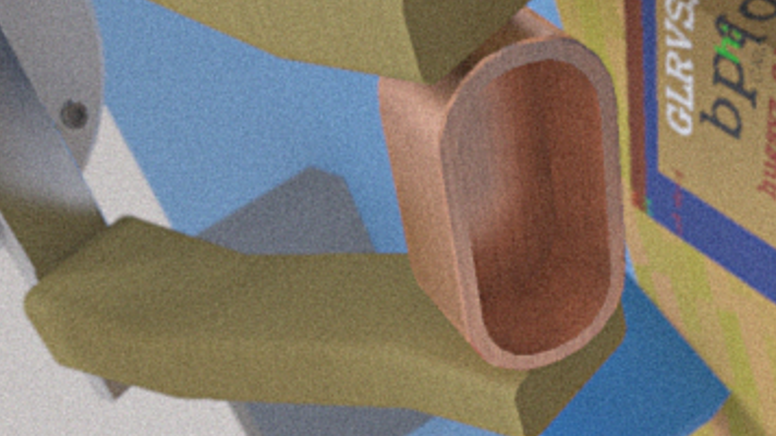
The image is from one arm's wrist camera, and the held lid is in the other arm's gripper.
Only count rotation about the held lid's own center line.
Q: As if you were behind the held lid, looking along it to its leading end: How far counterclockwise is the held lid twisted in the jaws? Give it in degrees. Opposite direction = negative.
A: 7

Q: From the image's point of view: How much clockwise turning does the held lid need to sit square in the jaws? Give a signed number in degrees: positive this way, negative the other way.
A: -7
